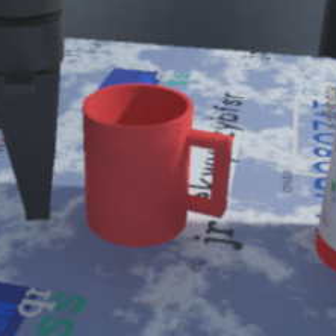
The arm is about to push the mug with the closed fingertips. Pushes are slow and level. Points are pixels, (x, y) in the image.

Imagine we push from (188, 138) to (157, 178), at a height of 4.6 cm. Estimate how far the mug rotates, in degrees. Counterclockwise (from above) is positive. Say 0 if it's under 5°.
-37
